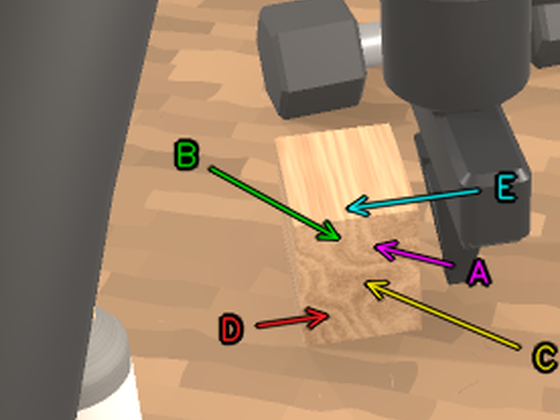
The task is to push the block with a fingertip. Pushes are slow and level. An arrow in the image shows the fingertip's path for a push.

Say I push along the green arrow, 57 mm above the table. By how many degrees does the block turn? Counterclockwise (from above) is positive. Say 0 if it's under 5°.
28
